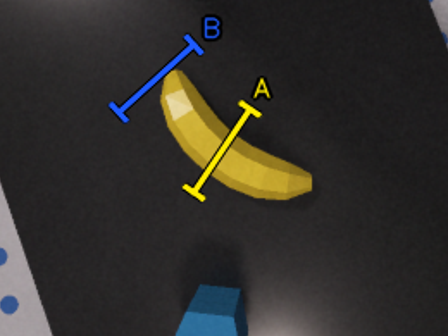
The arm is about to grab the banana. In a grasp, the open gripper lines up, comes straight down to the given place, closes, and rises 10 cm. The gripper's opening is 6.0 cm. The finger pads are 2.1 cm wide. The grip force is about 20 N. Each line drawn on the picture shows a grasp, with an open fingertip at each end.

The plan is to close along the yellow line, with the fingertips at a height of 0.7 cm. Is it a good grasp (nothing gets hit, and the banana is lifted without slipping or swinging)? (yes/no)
yes
